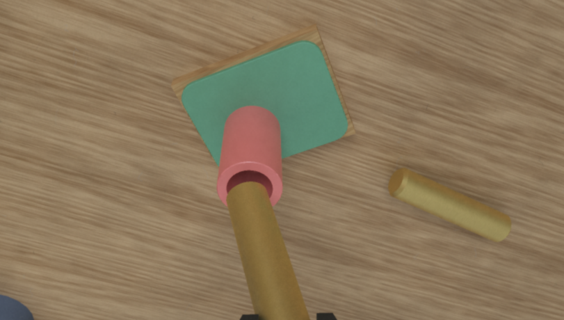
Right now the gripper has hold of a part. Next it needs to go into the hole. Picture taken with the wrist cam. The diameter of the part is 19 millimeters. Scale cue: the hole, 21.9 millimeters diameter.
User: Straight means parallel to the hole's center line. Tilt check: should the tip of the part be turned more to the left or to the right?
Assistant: right
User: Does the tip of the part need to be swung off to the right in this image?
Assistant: Yes.
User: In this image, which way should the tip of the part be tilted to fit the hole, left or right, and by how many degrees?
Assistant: Right, 14 degrees
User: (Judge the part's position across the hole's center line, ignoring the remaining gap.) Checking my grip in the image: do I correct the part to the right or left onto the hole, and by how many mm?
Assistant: Right, 1.6 mm
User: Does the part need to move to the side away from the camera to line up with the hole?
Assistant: Yes
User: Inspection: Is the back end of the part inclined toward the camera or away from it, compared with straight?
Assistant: The back end is inclined 7° away from the camera.
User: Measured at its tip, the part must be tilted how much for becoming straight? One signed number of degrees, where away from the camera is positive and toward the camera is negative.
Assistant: +7°
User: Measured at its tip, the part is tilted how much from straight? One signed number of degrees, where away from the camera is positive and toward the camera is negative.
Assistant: -7°
